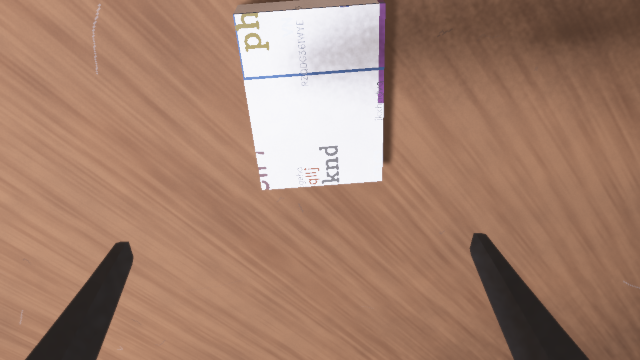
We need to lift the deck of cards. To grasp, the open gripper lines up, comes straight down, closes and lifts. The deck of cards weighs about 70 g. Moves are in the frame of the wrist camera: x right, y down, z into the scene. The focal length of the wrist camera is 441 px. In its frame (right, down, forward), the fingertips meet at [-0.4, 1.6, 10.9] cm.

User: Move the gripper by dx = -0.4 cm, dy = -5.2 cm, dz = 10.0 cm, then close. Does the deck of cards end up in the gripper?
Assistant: Yes.
